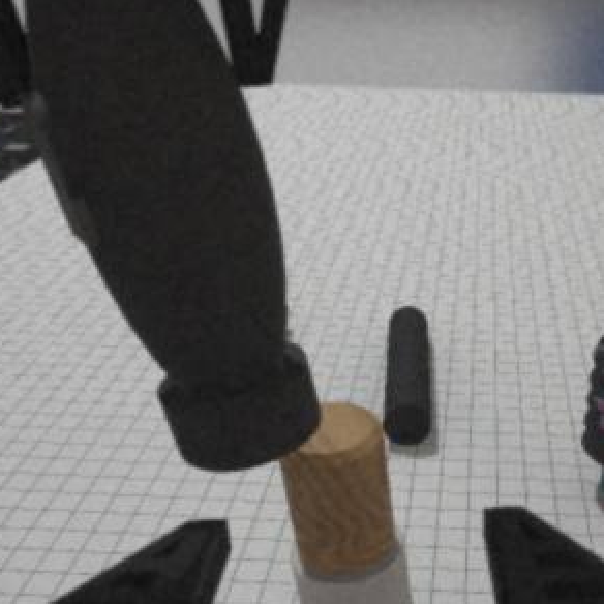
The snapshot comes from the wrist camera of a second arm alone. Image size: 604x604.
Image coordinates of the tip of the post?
(328, 426)
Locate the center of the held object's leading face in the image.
(251, 430)
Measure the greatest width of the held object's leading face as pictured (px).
147 px
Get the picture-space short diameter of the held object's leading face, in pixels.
69 px
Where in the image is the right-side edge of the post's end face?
(372, 418)
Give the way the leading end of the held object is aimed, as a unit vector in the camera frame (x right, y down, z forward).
[0.15, 0.82, 0.55]
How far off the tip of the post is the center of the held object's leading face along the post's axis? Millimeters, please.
12 mm
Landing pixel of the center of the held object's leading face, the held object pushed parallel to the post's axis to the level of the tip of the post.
(261, 476)
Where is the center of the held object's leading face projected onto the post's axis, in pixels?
(320, 382)
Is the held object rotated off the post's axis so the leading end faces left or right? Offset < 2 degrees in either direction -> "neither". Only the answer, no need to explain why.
Right
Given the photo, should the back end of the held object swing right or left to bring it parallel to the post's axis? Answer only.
Right
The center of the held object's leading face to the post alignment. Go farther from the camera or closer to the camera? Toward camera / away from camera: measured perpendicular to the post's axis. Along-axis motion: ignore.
Farther
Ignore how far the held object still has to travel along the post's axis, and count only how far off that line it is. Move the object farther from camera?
Yes
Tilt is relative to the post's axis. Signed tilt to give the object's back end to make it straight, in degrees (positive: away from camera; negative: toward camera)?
-4°
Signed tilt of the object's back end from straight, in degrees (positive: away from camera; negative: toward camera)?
+4°
